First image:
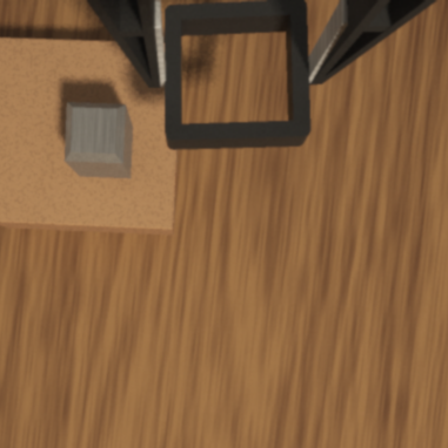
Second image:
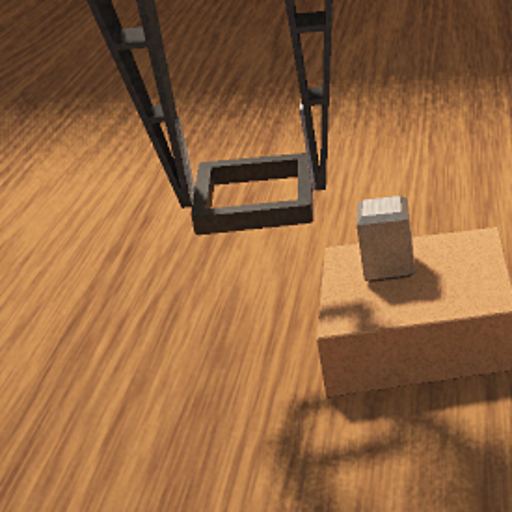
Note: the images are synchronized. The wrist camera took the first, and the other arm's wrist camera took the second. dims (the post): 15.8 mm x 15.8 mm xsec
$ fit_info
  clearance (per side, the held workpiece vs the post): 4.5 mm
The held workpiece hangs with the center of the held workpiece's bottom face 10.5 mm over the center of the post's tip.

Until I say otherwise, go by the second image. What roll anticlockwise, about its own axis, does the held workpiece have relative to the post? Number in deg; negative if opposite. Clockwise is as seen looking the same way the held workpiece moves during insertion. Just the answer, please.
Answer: +3
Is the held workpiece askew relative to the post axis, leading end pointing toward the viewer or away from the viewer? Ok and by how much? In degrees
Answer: 6 degrees away
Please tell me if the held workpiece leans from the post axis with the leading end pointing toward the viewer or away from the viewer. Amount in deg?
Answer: 6 degrees away
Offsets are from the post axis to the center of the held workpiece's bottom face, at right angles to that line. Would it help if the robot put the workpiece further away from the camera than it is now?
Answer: Yes
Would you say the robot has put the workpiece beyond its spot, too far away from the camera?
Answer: No
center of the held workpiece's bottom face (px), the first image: (234, 83)
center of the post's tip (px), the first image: (93, 130)
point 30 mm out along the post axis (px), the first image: (66, 84)
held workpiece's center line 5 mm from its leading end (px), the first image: (235, 72)
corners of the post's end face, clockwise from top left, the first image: (72, 107), (117, 108), (114, 153), (70, 151)
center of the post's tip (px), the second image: (381, 205)
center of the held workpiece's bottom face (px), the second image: (256, 201)
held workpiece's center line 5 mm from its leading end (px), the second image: (254, 186)
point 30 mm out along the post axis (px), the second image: (370, 117)
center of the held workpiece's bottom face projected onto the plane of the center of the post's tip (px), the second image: (262, 232)
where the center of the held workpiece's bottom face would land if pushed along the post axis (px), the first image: (229, 99)
